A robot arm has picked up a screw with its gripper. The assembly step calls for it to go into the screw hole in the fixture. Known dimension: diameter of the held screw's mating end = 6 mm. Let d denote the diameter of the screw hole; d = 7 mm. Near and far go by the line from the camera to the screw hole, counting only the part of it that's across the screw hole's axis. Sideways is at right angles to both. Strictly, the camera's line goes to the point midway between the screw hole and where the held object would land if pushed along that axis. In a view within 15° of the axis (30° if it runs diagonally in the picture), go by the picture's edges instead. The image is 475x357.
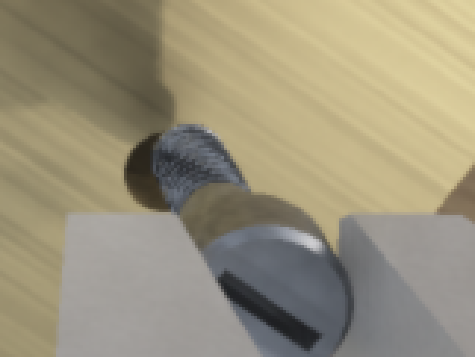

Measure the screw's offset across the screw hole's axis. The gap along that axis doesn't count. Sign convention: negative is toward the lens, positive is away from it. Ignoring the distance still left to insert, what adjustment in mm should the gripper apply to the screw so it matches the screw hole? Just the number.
3
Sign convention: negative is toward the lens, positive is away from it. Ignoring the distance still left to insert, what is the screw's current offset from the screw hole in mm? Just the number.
-3
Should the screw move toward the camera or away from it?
away
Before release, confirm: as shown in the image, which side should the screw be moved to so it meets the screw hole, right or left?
Left
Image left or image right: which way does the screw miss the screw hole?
Image right
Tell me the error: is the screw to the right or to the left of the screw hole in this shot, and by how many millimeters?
To the right, 2 millimeters
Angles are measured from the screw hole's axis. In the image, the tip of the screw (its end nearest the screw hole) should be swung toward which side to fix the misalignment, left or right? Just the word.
left
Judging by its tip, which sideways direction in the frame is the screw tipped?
Right
